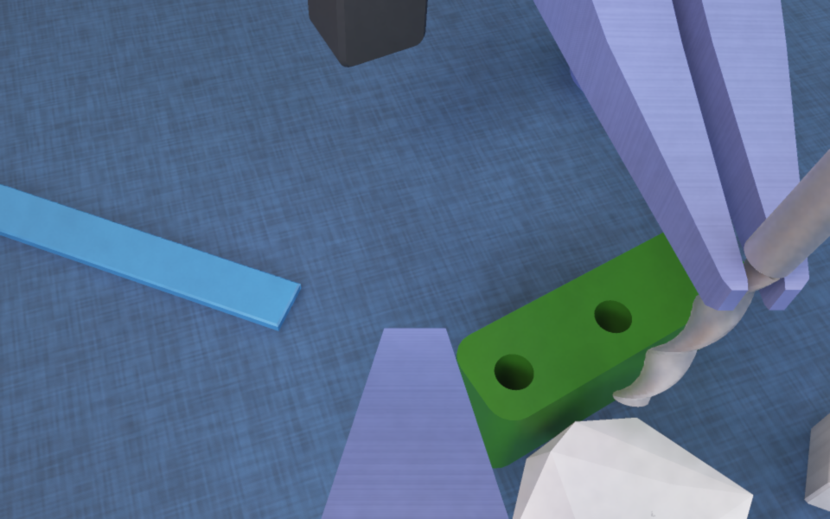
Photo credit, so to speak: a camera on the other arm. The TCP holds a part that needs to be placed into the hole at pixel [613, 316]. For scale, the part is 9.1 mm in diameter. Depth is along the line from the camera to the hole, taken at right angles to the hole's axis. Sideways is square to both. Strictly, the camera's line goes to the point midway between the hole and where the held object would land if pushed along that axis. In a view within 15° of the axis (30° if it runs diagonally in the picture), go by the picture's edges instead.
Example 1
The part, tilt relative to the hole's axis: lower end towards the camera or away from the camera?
towards
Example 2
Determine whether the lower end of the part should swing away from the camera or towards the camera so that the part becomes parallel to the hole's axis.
away
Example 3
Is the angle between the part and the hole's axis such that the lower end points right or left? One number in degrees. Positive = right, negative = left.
-7
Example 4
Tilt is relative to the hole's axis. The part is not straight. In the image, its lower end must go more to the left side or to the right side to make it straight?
right
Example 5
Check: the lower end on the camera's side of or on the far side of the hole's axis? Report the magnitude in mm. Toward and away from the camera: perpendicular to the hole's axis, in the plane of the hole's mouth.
21.4 mm to the camera's side
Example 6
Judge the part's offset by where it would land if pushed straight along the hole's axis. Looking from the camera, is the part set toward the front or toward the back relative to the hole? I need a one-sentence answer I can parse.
It is set toward the front.
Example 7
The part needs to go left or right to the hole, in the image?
Left
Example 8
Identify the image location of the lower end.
(630, 398)
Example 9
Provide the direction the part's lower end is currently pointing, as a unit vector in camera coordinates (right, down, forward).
[-0.18, 0.56, 0.81]
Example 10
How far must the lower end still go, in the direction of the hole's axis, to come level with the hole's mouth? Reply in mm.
4.6 mm
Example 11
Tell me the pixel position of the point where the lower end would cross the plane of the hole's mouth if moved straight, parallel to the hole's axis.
(625, 406)
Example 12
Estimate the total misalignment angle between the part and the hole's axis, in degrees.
8
